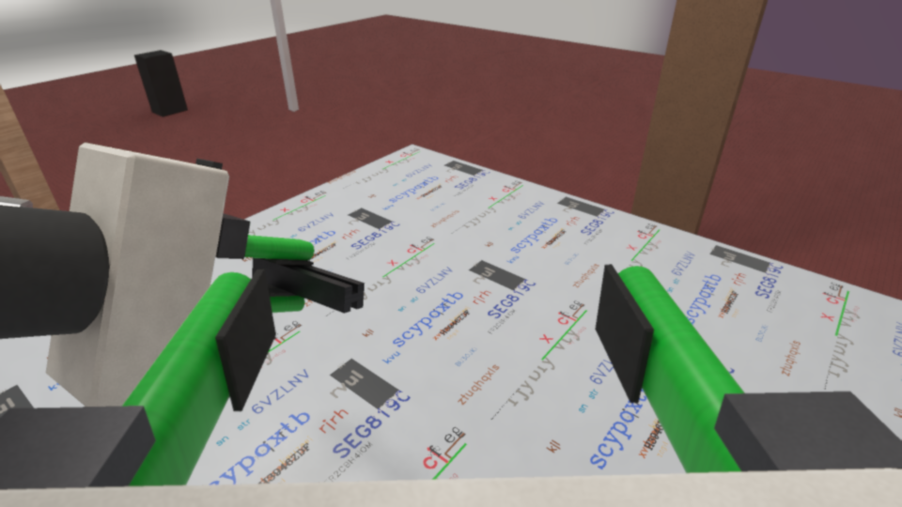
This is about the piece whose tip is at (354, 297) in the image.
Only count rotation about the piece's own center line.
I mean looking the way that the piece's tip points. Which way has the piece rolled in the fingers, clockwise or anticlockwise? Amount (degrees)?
Clockwise, 10°

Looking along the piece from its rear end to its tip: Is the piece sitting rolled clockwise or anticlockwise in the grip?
Clockwise

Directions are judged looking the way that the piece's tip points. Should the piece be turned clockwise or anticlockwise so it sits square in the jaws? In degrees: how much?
Anticlockwise, 10°

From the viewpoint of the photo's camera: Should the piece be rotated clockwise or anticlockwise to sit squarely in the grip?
Clockwise
